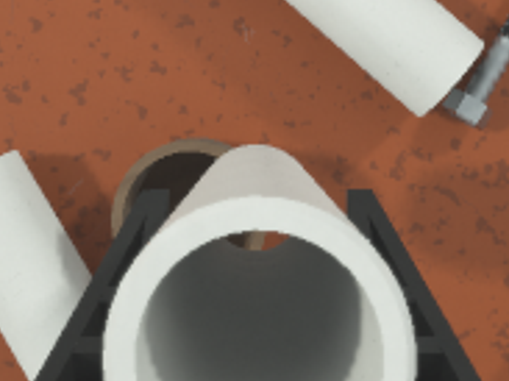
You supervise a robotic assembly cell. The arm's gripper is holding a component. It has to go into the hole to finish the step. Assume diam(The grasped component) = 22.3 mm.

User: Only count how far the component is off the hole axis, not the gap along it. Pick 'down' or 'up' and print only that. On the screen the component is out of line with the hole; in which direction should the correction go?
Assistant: down

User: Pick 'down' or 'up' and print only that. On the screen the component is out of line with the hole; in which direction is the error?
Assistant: up

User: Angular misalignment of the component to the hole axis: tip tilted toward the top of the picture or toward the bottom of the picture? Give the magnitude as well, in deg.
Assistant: 0.0°
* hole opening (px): [189, 219]
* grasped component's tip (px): [256, 203]
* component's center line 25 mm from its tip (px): [256, 215]
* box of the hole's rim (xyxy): [122, 151, 256, 288]
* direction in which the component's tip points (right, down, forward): [0.01, 0.13, 0.99]
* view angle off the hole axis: 6.3°
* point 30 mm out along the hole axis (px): [179, 235]
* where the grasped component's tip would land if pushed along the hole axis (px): [256, 196]
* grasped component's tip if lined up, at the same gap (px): [183, 227]
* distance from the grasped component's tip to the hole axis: 15 mm
